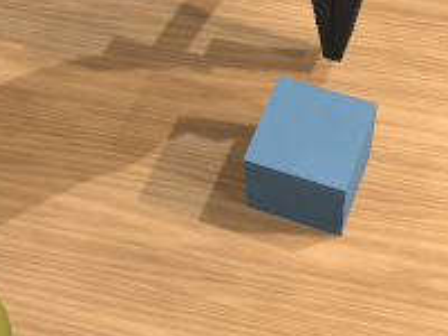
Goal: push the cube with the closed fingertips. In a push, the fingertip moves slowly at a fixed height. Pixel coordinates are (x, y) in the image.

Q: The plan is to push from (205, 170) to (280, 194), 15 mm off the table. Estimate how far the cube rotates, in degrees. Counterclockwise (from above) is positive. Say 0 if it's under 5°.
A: 19
